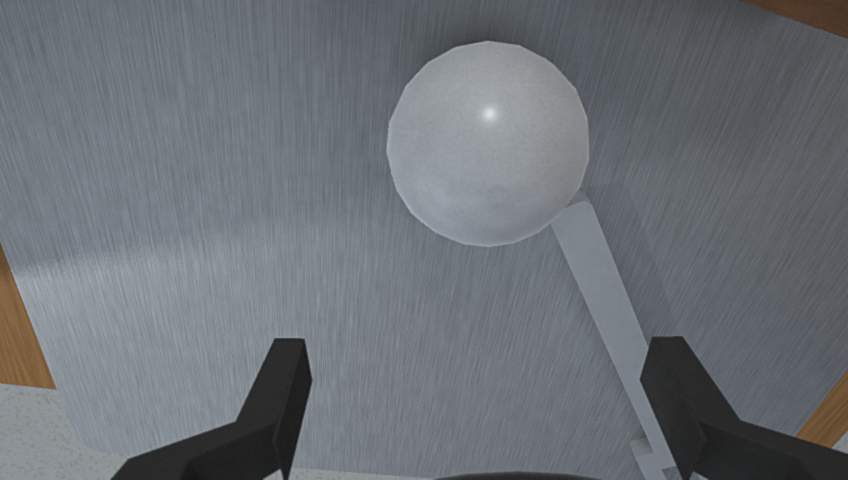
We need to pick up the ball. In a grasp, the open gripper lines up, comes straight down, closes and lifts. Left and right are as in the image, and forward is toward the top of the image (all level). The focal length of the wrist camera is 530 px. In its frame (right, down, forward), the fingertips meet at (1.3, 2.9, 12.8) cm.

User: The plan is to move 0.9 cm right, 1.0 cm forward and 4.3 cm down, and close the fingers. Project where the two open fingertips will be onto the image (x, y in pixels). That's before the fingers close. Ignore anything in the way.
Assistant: (362, 229) and (633, 226)

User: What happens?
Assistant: It slips out of the fingers as they lift.
